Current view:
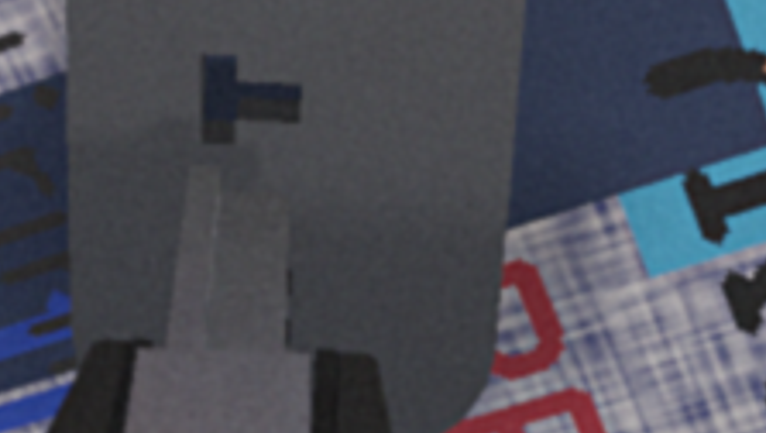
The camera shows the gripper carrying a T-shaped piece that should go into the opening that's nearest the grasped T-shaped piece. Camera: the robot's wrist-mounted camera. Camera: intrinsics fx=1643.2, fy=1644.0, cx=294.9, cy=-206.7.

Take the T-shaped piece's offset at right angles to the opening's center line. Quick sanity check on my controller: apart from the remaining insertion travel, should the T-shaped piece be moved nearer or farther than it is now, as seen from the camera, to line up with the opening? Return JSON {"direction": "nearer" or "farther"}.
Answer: {"direction": "nearer"}
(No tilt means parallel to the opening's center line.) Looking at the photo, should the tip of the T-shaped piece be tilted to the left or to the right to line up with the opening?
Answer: To the right.
